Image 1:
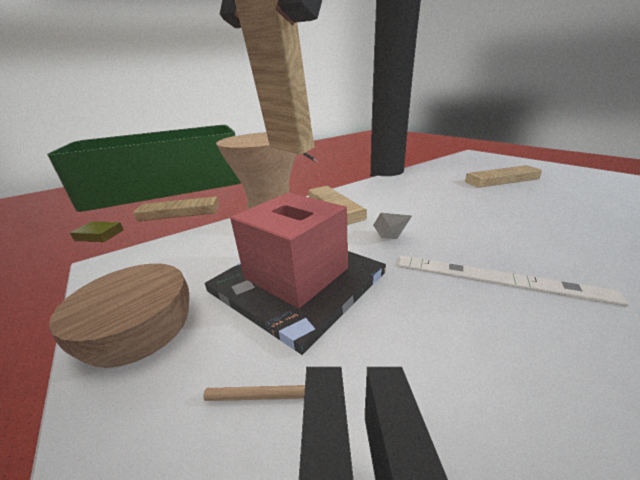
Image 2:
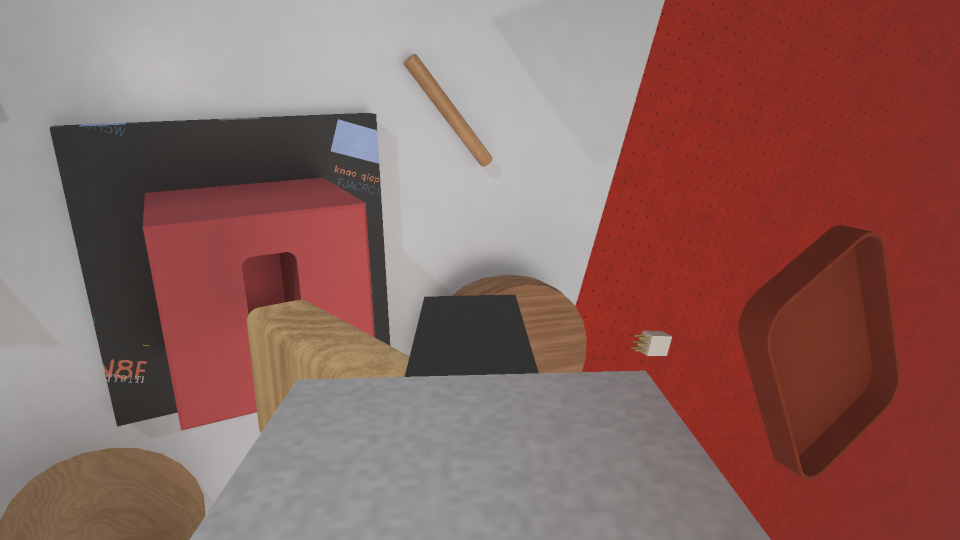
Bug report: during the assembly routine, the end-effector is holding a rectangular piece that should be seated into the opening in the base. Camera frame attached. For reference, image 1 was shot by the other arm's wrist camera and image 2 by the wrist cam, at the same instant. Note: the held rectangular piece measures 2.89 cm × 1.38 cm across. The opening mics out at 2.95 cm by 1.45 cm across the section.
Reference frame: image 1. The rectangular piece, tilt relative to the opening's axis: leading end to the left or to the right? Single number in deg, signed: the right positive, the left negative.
5
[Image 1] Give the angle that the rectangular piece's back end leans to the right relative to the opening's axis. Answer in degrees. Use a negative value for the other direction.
-5
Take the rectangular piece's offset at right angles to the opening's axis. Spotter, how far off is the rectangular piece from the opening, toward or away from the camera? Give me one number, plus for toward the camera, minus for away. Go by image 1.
-2.5 mm
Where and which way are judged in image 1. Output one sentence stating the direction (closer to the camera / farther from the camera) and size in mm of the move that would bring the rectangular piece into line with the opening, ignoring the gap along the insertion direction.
Move it 2.5 mm closer to the camera.
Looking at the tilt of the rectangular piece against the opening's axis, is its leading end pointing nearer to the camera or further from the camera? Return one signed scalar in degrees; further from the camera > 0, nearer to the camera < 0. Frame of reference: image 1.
10
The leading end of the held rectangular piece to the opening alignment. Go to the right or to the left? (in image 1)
left
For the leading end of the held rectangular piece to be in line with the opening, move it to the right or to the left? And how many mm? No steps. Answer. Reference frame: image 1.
4.3 mm left
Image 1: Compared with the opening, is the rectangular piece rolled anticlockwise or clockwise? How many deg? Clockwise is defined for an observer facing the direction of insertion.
2 degrees clockwise
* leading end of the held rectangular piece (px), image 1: (291, 146)
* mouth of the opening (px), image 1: (292, 212)
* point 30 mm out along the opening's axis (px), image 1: (287, 168)
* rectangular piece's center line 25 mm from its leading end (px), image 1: (283, 103)
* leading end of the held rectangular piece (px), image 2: (285, 368)
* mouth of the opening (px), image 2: (275, 304)
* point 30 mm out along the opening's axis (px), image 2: (296, 345)
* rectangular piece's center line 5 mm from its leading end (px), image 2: (294, 375)
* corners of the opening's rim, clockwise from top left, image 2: (240, 258), (295, 250), (306, 347), (254, 358)
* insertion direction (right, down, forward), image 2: [-0.46, -0.27, 0.85]
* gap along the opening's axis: 43.0 mm
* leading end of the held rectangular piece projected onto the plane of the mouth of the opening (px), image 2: (256, 303)
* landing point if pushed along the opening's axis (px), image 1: (298, 210)
